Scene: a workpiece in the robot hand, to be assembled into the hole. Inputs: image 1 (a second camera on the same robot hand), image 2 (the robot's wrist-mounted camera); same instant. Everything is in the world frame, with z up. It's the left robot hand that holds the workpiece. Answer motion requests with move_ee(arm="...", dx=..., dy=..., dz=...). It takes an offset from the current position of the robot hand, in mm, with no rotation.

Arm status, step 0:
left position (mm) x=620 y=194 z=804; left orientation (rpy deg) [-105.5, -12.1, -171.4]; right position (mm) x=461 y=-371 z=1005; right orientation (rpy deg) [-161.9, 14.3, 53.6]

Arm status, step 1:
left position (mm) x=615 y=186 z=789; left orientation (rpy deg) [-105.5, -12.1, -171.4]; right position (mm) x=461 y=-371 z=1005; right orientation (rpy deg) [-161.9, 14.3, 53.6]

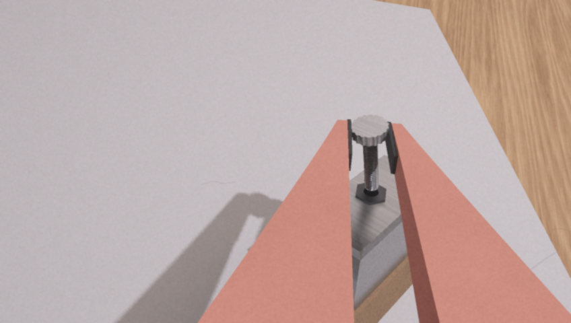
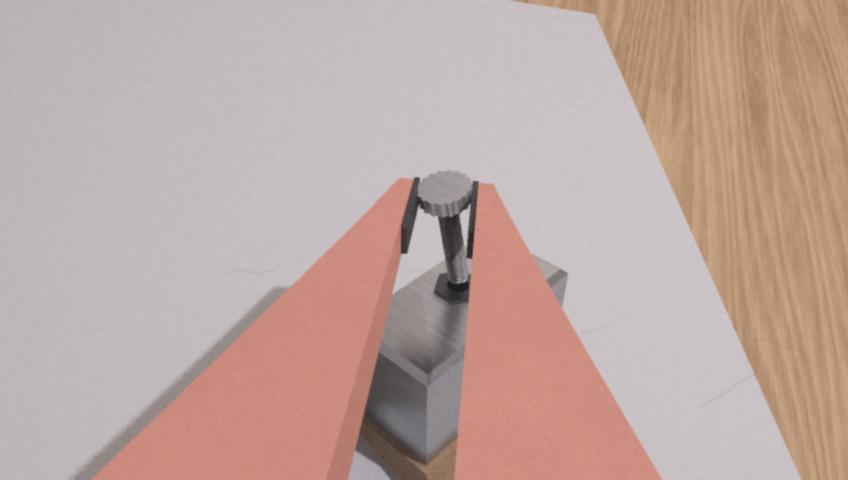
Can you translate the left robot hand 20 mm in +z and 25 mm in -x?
move_ee(arm="left", dx=-25, dy=0, dz=20)
